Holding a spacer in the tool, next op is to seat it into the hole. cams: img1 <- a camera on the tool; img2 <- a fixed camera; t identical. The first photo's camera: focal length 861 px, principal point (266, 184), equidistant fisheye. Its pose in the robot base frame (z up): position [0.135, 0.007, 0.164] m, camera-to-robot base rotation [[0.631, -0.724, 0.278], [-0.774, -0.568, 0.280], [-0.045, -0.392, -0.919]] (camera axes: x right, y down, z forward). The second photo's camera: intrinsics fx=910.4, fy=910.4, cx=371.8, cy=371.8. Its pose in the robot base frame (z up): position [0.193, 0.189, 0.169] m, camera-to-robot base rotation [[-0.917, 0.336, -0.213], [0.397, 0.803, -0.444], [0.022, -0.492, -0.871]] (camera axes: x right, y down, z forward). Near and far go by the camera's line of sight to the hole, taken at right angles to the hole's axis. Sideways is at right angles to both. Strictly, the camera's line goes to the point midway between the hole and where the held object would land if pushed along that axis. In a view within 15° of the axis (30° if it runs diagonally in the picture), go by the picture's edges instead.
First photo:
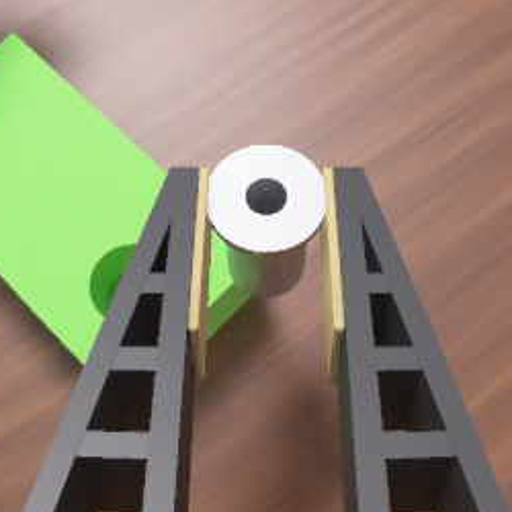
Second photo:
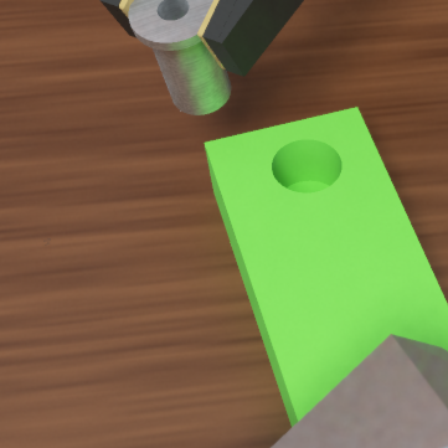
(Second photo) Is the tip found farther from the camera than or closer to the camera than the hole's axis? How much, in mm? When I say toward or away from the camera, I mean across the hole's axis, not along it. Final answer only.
farther, 14.3 mm
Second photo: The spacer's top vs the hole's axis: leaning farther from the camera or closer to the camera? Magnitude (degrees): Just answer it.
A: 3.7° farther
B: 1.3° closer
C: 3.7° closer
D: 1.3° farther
C
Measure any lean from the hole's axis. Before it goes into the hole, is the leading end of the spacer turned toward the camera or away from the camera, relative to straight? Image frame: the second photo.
away
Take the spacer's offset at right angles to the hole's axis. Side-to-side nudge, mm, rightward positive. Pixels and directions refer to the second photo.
20.6 mm
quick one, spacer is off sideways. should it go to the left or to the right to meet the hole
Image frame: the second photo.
to the right
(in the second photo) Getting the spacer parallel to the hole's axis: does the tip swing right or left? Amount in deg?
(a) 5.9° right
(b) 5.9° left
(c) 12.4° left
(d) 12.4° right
b
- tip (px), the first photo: (266, 262)
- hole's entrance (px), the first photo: (130, 284)
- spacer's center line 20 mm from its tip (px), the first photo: (266, 205)
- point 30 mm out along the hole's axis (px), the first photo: (91, 226)
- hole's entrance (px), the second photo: (306, 165)
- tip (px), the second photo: (201, 91)
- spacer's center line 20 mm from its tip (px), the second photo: (176, 19)
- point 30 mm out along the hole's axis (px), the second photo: (300, 57)
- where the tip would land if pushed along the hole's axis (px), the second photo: (208, 126)
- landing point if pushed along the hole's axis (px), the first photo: (268, 280)
